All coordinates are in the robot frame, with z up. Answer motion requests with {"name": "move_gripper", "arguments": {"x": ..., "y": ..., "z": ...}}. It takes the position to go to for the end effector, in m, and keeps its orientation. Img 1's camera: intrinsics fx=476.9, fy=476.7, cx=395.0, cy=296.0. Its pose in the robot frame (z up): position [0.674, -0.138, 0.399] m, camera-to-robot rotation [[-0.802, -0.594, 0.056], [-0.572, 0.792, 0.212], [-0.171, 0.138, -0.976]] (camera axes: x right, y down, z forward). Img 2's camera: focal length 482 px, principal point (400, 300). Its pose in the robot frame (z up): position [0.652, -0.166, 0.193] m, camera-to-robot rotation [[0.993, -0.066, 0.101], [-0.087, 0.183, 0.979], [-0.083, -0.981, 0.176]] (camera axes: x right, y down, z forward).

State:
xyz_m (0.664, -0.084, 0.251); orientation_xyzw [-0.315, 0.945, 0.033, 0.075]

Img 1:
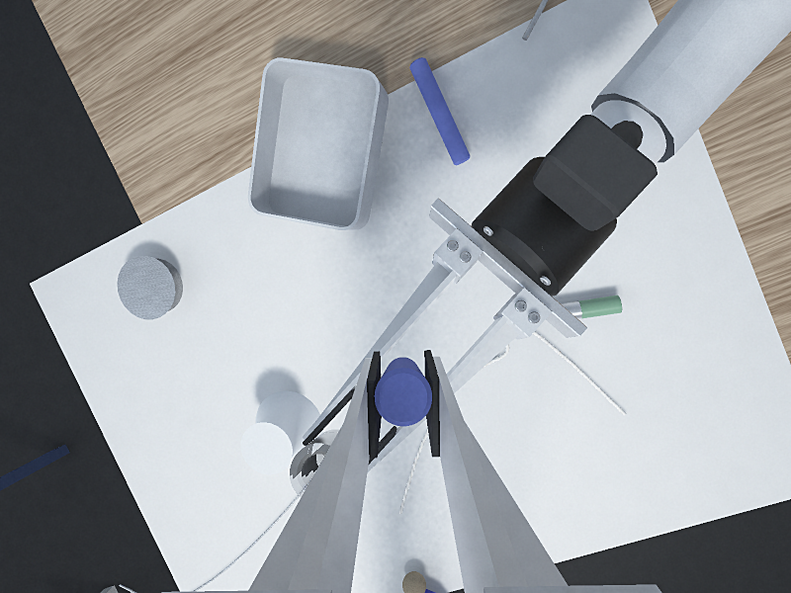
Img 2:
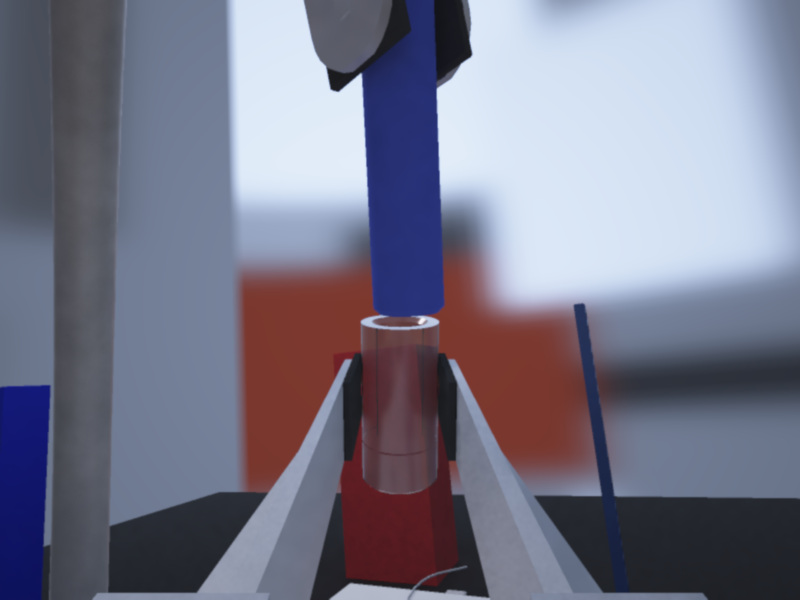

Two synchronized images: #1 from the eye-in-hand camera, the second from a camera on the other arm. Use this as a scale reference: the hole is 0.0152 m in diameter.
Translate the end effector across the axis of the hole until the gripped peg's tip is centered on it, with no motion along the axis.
{"name": "move_gripper", "arguments": {"x": 0.668, "y": -0.031, "z": 0.269}}
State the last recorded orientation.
[-0.315, 0.945, 0.033, 0.075]
